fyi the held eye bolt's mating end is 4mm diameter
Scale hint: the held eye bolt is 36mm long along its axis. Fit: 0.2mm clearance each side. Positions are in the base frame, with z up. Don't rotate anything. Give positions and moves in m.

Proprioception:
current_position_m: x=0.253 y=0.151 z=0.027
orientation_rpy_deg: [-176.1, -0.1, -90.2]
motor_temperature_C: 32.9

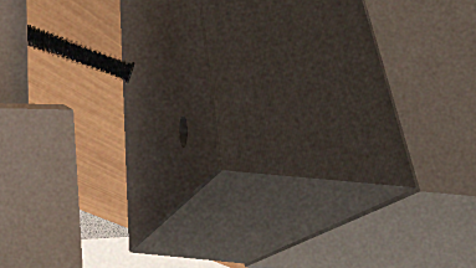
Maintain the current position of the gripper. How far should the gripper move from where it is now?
x=0.000 y=0.000 z=0.000
